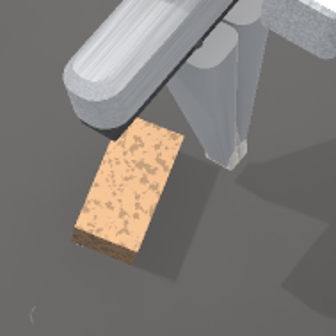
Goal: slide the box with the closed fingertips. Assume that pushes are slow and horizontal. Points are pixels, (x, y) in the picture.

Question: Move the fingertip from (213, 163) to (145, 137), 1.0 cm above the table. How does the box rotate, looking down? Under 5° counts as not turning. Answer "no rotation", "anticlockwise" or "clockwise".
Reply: anticlockwise
